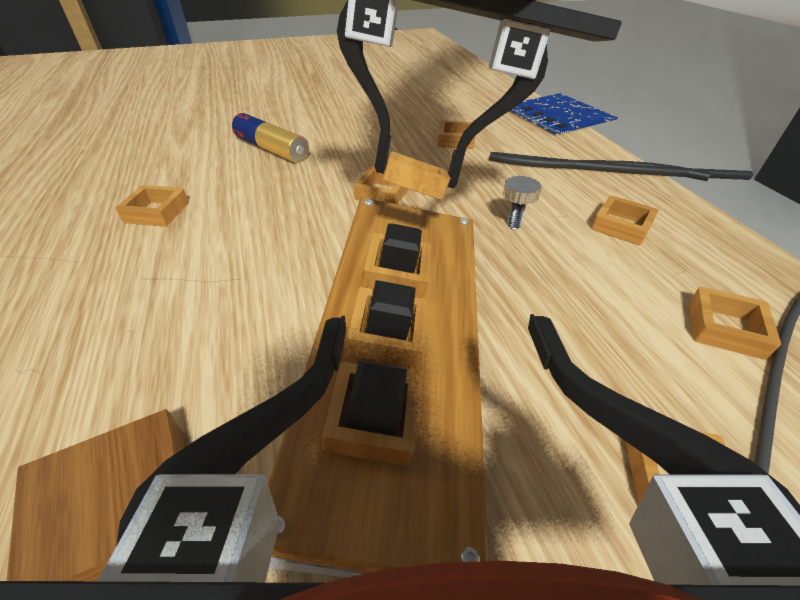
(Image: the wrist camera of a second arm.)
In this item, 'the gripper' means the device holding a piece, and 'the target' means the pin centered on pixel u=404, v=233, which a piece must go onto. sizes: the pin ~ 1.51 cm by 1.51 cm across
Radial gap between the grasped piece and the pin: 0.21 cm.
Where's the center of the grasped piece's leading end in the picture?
(412, 185)

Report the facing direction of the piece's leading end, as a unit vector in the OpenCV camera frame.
[-0.31, 0.86, 0.40]

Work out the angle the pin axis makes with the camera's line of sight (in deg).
55 degrees

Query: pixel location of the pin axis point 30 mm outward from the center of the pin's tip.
(418, 166)

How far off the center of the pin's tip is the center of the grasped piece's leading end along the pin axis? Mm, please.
6.9 mm

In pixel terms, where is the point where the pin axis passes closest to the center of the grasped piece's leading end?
(406, 219)

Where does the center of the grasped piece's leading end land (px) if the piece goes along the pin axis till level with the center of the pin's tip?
(409, 198)

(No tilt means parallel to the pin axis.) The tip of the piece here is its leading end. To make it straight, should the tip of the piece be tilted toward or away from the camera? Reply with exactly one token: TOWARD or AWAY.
AWAY

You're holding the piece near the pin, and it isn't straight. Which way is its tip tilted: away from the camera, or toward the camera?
toward

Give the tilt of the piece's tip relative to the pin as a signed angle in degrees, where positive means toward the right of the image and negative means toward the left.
-7°

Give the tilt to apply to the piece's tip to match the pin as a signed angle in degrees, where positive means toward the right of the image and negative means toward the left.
+7°

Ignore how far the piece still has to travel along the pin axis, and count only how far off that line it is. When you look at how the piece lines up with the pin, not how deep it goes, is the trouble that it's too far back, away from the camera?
Yes
